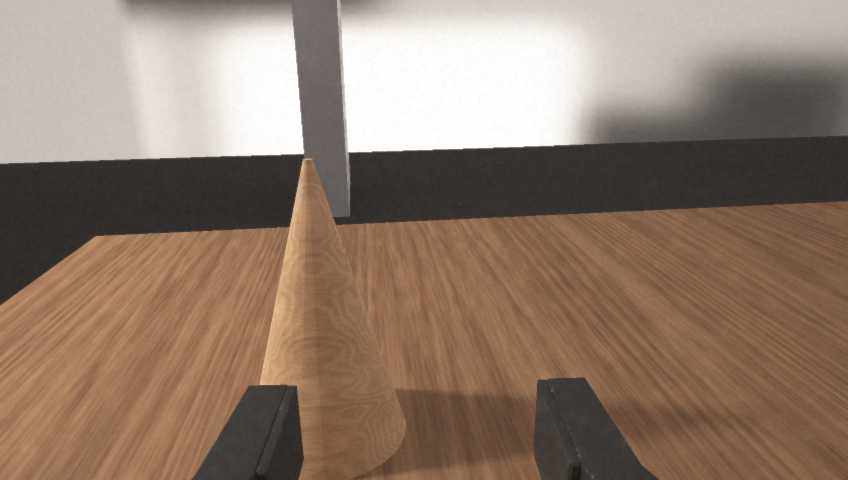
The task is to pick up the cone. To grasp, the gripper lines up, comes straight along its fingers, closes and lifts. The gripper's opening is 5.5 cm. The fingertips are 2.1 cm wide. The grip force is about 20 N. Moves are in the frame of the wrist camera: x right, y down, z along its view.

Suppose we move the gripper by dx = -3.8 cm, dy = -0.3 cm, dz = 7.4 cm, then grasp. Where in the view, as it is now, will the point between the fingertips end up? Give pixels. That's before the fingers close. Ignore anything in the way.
(317, 347)

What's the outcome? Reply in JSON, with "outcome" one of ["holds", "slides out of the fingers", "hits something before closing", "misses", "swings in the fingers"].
{"outcome": "holds"}
